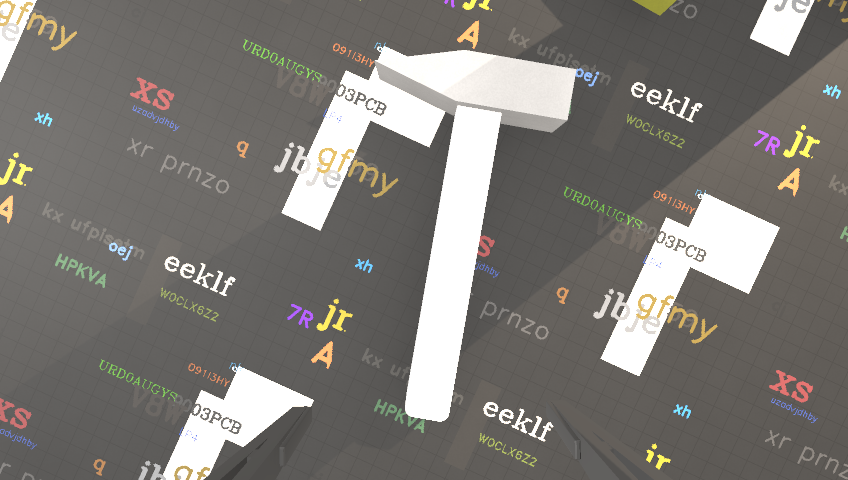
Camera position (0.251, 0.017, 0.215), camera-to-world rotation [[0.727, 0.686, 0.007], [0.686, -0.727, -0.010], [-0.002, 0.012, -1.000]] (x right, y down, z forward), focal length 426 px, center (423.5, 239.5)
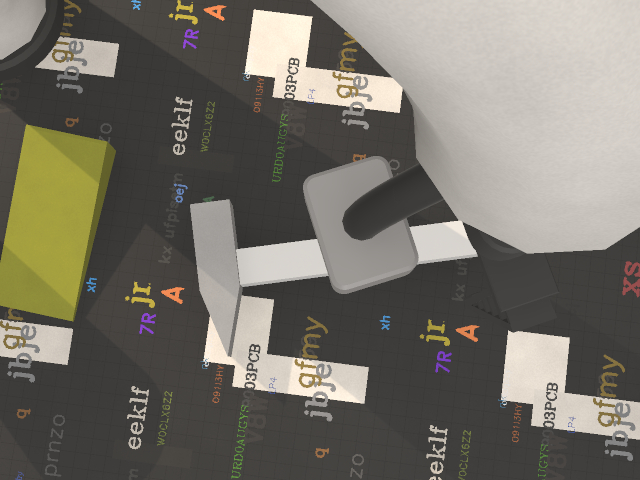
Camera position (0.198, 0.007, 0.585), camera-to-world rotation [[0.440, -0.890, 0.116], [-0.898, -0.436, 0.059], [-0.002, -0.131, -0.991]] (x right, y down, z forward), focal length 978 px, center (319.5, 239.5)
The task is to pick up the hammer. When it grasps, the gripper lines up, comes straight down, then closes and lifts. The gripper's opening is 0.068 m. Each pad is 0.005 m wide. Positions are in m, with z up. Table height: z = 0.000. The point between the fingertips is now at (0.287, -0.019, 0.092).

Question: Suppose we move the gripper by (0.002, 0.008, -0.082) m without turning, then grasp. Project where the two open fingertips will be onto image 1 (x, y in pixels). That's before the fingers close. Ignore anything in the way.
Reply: (372, 333) and (513, 329)

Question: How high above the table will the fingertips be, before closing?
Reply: 0.010 m

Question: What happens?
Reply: It swings in the fingers, since they grip too far from its center of mass.

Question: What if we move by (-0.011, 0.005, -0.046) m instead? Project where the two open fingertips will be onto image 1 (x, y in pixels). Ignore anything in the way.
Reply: (331, 336) and (502, 332)

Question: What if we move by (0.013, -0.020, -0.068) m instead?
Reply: (341, 401) and (492, 398)

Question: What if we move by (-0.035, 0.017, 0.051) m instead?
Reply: (153, 327) and (553, 317)
